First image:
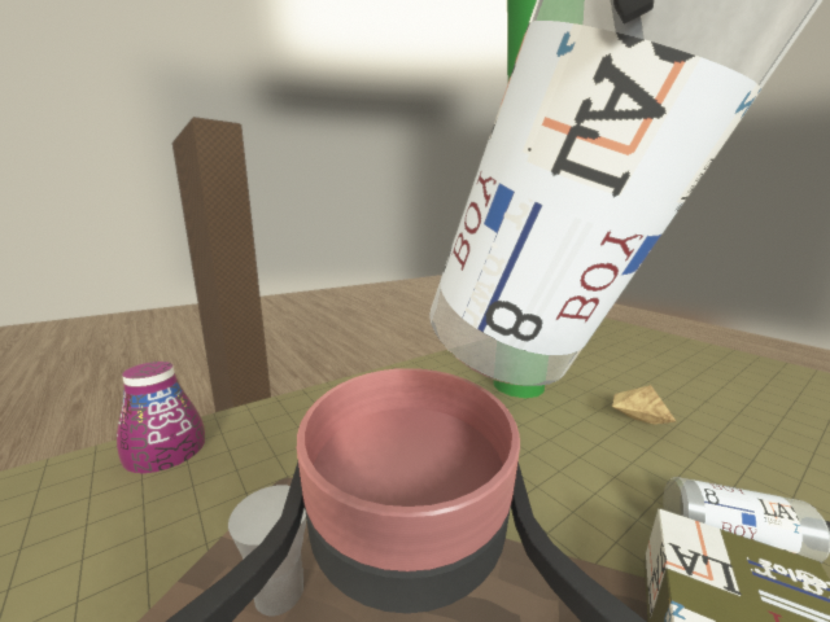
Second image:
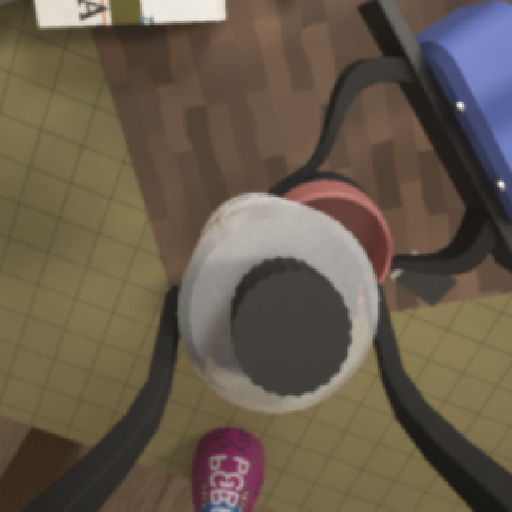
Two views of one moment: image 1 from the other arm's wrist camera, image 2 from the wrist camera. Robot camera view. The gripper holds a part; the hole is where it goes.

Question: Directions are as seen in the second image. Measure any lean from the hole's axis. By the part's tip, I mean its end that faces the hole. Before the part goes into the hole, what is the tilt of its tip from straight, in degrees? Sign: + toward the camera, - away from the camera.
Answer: -18°

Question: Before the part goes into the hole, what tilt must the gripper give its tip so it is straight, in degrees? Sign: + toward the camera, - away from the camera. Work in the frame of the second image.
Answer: +18°

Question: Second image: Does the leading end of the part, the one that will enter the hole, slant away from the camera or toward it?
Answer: away

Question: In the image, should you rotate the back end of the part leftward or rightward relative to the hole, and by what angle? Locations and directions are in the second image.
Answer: Leftward, 7°

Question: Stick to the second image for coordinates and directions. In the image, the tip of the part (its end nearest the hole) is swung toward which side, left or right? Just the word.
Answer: left

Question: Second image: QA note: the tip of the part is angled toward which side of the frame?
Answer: Left

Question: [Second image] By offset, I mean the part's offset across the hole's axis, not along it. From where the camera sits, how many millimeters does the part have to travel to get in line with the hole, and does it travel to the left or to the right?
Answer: 23.1 mm, to the right

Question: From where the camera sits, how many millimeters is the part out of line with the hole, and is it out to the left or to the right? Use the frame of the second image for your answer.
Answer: 23.1 mm, to the left

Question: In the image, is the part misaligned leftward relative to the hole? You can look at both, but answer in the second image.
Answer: Yes

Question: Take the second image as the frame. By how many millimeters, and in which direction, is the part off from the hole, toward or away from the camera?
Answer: 12.5 mm toward the camera
